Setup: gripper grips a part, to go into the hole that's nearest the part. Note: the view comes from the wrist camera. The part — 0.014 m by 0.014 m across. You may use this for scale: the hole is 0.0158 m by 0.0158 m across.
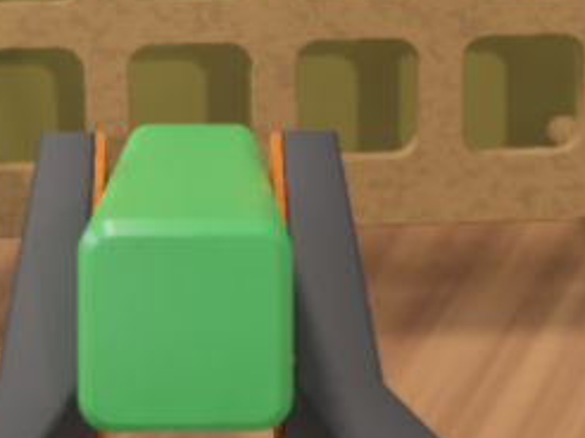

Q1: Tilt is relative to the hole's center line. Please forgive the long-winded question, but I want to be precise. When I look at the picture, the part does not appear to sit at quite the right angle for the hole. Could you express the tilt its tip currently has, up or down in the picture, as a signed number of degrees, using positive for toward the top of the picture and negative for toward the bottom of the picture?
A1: -8.8°

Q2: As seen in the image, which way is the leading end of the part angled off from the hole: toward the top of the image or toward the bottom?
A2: bottom

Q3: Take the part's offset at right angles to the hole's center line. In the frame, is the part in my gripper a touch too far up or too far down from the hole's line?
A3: down

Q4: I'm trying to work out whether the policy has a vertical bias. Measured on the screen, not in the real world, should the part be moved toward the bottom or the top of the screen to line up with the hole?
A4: Top

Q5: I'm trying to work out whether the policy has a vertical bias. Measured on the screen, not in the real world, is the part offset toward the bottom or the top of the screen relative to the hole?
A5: Bottom
